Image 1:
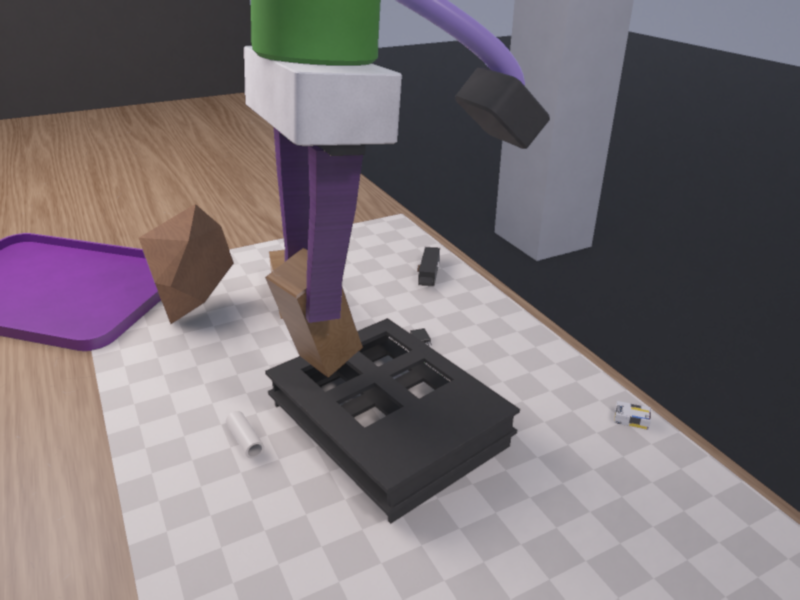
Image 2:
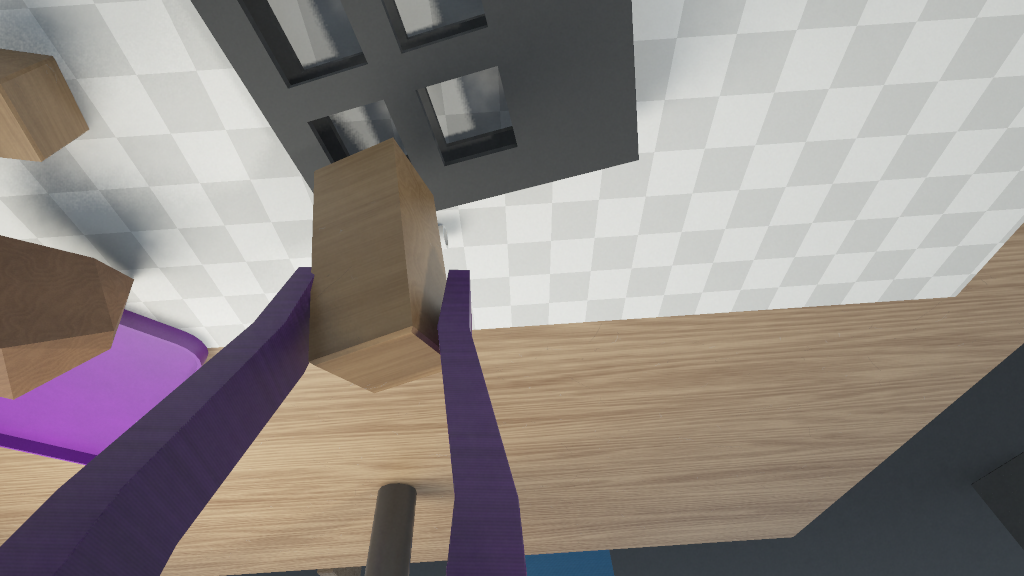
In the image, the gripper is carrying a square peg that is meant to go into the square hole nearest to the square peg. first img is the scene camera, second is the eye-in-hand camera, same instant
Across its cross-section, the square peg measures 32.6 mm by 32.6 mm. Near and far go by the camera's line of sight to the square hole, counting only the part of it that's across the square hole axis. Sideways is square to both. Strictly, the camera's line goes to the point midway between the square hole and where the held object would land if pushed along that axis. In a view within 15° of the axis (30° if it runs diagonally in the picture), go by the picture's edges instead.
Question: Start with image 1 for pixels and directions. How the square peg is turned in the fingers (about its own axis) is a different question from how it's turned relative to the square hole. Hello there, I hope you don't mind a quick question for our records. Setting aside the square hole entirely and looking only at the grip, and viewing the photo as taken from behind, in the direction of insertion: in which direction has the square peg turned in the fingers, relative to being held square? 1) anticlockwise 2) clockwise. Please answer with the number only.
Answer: 1
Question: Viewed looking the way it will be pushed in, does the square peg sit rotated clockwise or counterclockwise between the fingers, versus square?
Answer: counterclockwise
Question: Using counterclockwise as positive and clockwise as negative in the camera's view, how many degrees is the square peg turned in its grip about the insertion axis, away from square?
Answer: +18°
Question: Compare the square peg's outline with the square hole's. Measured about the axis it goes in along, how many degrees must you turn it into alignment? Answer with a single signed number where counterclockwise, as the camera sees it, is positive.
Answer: -6 degrees
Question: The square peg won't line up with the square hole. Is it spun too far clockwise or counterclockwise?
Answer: It's spun 6° too far counterclockwise.
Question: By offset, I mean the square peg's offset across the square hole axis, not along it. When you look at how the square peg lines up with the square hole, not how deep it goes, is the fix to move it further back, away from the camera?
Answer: Yes
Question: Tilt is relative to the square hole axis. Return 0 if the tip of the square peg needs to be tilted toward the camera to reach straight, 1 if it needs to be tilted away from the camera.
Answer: 0
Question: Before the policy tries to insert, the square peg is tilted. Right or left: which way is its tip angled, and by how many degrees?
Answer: Right, 11 degrees
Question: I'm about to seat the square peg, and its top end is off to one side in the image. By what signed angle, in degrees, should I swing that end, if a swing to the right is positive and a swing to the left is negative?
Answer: 11°
